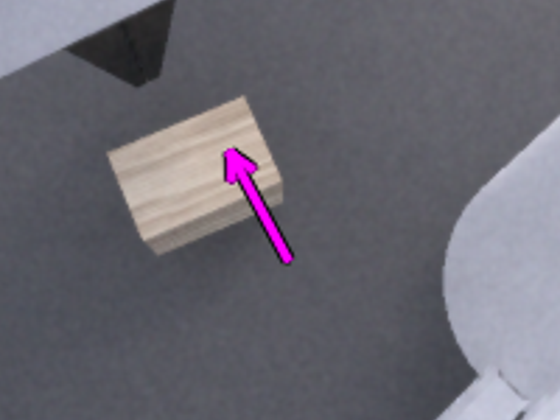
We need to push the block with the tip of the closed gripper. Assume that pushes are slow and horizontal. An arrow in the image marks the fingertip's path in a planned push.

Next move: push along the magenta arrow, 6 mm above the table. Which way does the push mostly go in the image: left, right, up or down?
up

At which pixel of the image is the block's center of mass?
(199, 179)

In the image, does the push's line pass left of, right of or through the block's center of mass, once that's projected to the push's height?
Right of it

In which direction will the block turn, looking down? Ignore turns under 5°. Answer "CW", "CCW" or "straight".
CCW
